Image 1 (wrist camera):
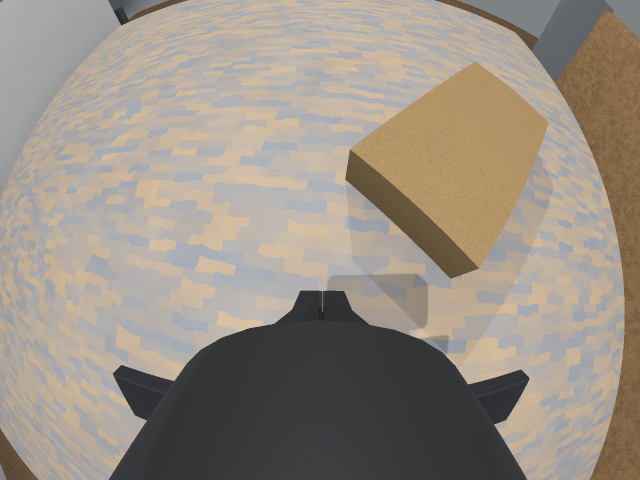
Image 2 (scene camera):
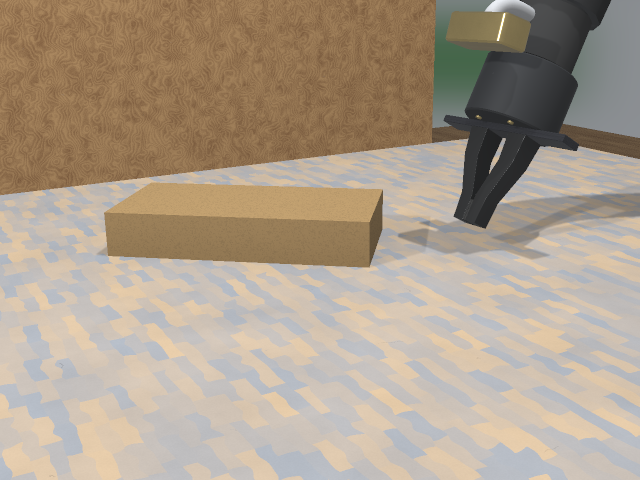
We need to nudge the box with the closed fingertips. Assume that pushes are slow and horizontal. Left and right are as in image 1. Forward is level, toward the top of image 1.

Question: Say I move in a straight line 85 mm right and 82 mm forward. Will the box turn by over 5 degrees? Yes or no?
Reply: No

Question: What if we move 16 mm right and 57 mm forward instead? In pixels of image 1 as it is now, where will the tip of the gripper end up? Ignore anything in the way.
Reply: [347, 206]
